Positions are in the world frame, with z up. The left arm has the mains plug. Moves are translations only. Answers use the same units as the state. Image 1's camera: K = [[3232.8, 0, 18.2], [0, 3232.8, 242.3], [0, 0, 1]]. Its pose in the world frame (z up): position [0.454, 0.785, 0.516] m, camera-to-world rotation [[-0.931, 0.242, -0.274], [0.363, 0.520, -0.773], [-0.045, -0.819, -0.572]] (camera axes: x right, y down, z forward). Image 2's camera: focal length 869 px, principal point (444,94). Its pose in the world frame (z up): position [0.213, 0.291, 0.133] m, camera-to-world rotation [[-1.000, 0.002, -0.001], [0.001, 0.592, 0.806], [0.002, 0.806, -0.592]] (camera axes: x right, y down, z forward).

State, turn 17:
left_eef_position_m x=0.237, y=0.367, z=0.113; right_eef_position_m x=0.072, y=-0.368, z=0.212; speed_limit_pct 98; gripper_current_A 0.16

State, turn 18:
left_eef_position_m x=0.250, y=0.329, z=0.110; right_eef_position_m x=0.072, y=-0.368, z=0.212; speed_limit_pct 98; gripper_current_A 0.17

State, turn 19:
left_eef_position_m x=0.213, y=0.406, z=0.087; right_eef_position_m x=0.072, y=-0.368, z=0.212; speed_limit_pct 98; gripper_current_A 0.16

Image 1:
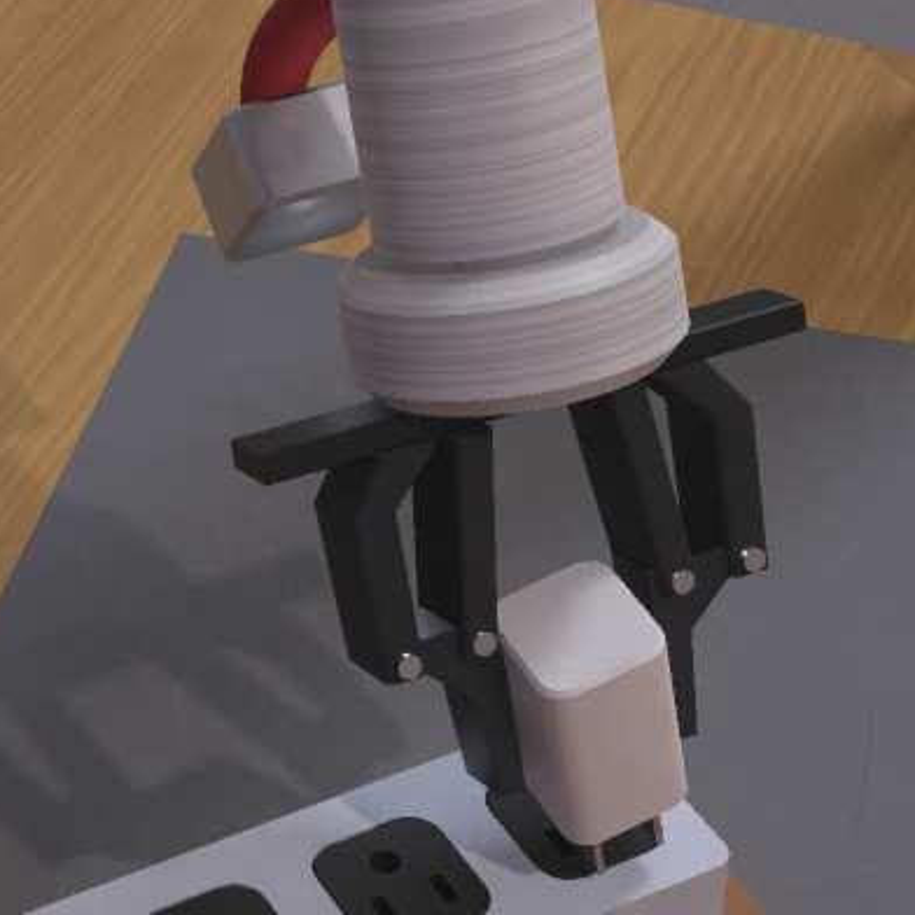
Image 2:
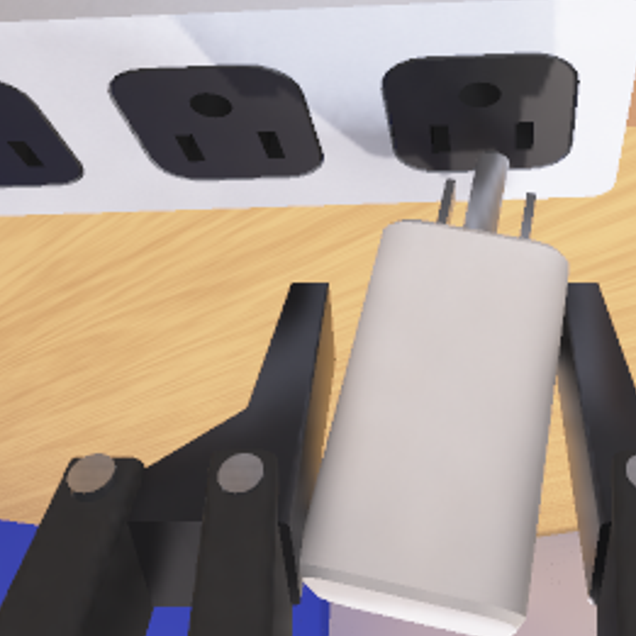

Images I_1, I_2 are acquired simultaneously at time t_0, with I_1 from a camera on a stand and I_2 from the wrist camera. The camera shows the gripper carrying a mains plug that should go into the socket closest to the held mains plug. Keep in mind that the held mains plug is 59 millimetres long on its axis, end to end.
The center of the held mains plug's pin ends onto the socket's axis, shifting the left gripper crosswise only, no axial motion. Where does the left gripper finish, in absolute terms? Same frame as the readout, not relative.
x=0.215, y=0.396, z=0.087

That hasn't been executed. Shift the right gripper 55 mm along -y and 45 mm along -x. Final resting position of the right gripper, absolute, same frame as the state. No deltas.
x=0.027, y=-0.423, z=0.212

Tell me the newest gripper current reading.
0.16 A
